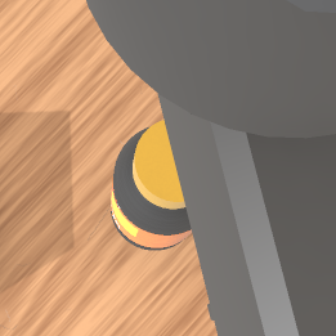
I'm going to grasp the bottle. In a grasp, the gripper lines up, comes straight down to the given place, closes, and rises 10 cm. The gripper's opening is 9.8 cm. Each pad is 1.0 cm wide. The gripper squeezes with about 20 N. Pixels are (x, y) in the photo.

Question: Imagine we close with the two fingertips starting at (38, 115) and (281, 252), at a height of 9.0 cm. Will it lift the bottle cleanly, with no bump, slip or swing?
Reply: Yes
